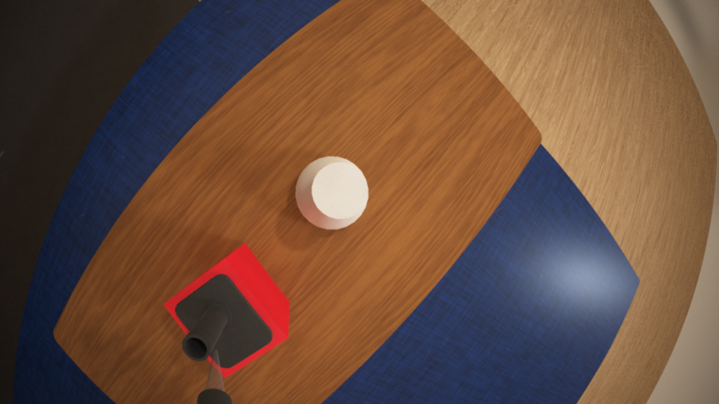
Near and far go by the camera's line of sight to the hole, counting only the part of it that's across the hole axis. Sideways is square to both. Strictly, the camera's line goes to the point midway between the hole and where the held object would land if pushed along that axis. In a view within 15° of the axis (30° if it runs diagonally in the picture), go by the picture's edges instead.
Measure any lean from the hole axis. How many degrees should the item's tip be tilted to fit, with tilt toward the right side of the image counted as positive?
10°

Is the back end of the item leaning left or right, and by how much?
Right, 10°

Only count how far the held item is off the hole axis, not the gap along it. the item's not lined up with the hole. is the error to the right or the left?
to the right

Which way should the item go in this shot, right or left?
It should go left.

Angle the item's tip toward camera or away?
toward

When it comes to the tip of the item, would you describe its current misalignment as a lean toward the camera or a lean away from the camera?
Away
